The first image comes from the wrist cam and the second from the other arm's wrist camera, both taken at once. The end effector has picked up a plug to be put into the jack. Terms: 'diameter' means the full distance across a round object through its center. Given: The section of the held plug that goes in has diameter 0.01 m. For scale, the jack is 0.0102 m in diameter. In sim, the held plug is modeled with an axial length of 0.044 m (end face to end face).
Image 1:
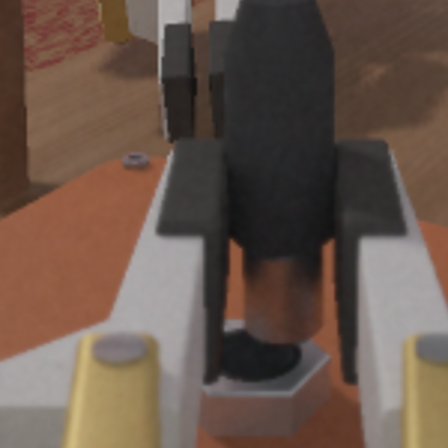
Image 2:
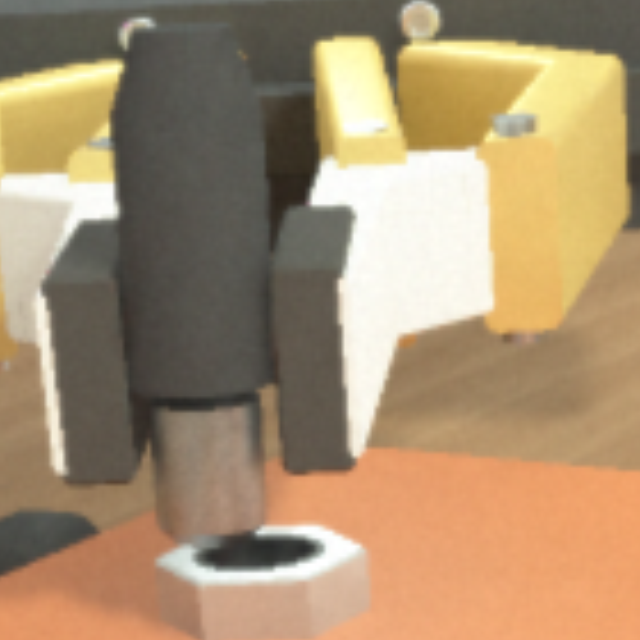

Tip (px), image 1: [284, 331]
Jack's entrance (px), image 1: [252, 353]
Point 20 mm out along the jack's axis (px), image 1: [252, 203]
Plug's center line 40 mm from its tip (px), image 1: [278, 26]
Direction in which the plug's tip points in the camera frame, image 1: [0.02, 0.97, 0.24]
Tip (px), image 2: [213, 538]
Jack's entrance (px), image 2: [260, 552]
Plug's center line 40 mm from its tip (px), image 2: [183, 76]
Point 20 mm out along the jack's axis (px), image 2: [241, 331]
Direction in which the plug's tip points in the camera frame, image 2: [0.04, 0.93, 0.37]
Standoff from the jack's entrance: 2.0 mm
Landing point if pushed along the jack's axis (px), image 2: [215, 559]
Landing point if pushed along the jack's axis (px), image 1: [284, 346]

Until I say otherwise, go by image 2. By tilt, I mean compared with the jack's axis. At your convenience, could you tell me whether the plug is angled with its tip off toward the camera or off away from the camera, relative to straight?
Toward

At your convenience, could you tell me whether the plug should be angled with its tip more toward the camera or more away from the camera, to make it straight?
Away

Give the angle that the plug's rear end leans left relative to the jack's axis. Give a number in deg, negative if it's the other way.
-1

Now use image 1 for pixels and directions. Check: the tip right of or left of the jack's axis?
Right

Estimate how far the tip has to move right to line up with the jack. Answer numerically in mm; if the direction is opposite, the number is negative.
-3.9

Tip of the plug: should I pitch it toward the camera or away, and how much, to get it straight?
Toward, 2°

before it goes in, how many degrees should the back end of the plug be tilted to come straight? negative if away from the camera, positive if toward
-2°
